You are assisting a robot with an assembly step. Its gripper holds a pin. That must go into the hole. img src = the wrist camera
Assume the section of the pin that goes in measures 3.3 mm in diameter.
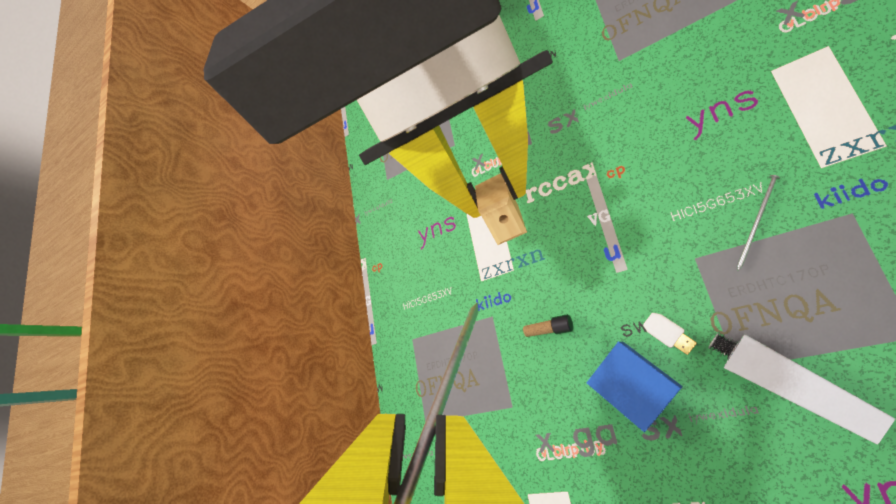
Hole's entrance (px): (503, 219)
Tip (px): (477, 302)
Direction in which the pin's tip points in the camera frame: [0.27, -0.48, 0.84]
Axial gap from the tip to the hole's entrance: 56.3 mm
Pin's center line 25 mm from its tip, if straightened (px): (481, 353)
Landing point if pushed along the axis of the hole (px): (470, 228)

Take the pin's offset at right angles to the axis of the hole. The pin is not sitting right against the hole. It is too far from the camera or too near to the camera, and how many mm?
Too far from the camera, by 1.9 mm.

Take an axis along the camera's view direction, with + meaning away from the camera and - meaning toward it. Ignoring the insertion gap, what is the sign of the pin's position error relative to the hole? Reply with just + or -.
+

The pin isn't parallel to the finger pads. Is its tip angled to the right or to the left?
Right

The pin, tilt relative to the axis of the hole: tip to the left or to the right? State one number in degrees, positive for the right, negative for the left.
15

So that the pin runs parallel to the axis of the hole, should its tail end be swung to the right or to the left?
Right

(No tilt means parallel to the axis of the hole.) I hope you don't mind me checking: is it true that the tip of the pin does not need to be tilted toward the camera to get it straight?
No
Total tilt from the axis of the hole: 16°
